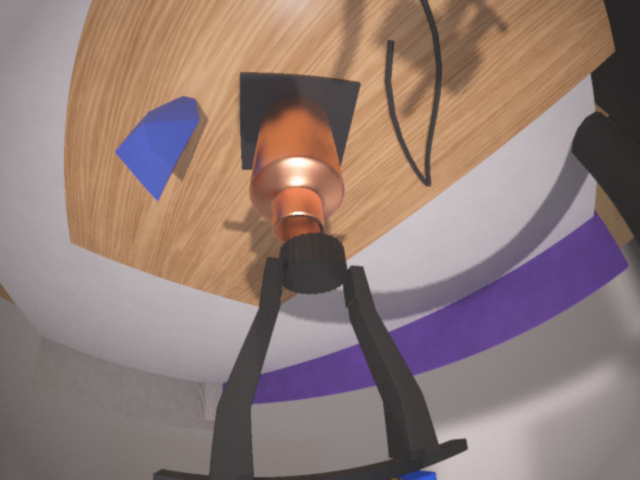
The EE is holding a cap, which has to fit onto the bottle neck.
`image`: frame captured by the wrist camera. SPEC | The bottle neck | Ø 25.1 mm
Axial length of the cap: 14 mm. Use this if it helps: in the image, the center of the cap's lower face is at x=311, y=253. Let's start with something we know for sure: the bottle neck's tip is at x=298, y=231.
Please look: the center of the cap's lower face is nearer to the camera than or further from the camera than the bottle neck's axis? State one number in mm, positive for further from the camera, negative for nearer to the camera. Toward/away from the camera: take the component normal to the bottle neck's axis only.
+4
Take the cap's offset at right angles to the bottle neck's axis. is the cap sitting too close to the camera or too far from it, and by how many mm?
too far from the camera, 4 mm
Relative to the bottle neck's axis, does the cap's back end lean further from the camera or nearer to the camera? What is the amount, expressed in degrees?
Nearer, 0.3 deg
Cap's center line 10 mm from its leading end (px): x=313, y=271
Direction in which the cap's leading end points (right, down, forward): [-0.08, -0.78, 0.62]
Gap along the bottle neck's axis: 10 mm
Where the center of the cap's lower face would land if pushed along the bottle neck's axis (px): x=310, y=236
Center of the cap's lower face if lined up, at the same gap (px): x=299, y=248
